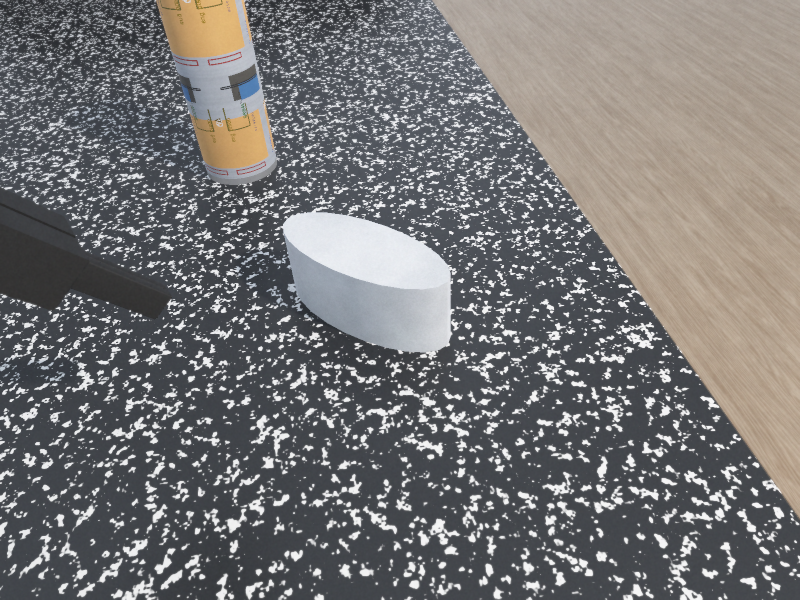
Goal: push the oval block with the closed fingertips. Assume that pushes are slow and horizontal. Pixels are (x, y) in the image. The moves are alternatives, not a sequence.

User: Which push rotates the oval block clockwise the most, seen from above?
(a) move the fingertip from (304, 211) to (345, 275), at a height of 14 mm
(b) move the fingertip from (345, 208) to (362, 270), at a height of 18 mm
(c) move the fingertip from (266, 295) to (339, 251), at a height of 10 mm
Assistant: (c)

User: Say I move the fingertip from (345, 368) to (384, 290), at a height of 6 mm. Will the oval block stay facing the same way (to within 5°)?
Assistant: No

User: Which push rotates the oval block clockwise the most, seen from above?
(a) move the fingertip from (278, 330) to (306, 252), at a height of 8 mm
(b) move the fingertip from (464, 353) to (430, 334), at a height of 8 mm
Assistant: (a)

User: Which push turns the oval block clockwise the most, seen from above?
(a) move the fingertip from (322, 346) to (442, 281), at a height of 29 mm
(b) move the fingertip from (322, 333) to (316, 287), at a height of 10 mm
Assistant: (b)
